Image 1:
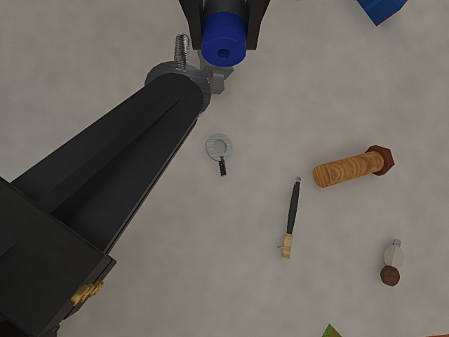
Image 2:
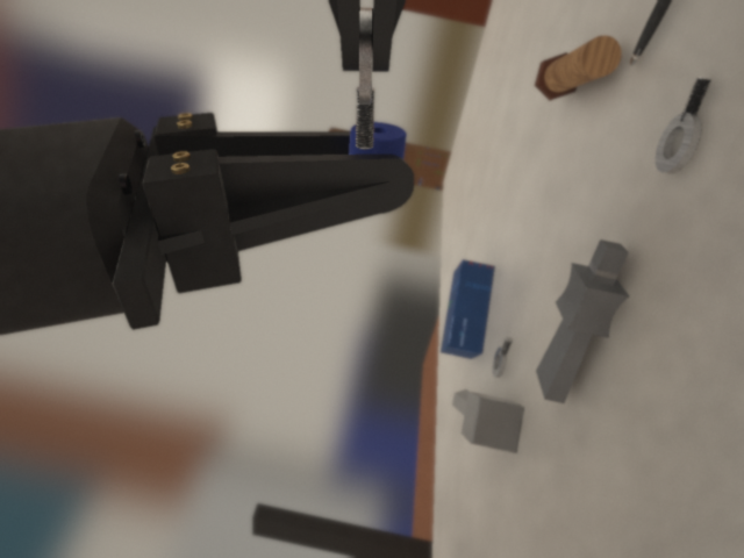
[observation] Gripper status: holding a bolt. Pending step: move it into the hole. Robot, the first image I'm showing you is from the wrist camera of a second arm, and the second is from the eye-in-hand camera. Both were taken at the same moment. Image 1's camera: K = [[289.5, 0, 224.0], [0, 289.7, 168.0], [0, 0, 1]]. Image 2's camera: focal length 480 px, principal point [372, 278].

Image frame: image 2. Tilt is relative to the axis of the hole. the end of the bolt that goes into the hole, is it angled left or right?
right
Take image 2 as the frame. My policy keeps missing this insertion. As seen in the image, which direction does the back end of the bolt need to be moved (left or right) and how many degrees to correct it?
Right, 3 degrees
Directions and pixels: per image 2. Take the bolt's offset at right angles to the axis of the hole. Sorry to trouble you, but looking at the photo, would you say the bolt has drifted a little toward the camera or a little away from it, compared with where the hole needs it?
toward
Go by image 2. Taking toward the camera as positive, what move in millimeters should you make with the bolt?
-16.3 mm
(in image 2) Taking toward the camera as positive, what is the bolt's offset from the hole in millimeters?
16.3 mm
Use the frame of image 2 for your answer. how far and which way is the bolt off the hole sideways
3.7 mm left
